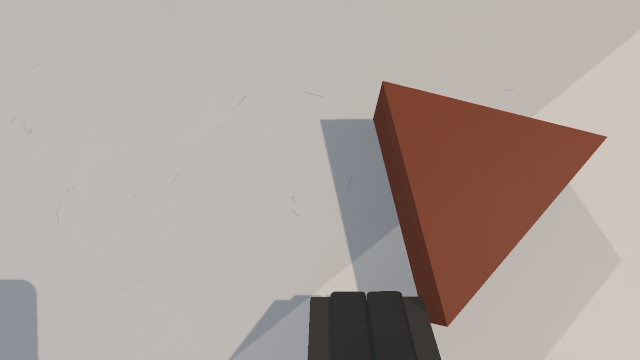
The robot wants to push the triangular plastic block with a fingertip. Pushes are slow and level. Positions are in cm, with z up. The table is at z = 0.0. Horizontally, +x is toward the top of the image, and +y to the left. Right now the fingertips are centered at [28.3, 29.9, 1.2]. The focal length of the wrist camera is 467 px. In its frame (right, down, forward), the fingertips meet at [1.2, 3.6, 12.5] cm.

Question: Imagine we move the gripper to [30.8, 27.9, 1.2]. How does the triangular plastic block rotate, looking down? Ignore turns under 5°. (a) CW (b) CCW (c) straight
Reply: b

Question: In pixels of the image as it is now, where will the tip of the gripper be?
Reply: [435, 225]
